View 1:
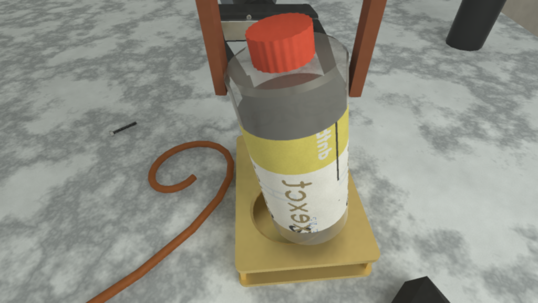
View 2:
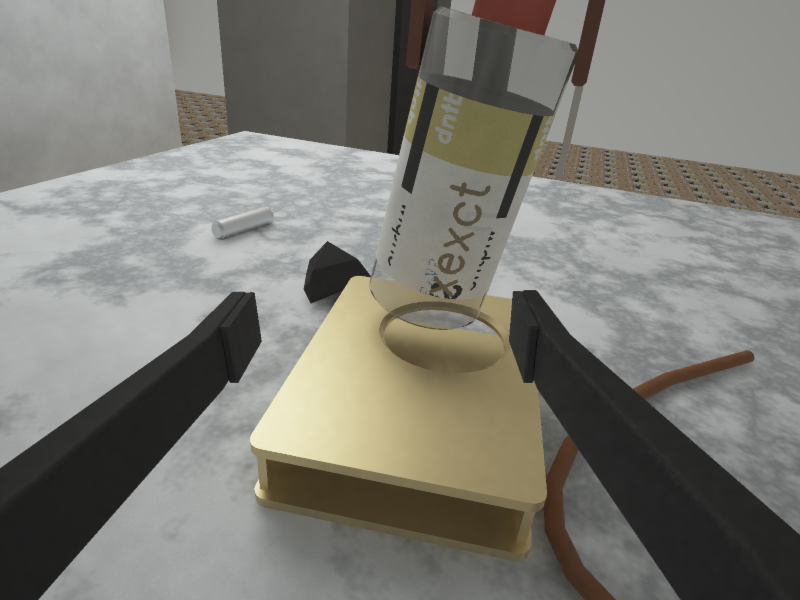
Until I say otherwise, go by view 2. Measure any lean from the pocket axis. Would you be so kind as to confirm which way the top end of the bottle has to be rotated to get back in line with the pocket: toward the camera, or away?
Away
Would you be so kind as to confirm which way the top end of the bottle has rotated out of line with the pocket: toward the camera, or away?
Toward
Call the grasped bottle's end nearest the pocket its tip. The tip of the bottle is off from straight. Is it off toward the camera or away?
away
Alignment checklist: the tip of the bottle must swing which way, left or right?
right
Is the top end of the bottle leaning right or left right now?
Right
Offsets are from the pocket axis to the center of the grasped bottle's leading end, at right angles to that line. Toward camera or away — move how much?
11.0 mm toward the camera.
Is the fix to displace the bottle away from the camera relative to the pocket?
No
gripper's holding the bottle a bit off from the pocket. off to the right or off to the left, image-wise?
to the left
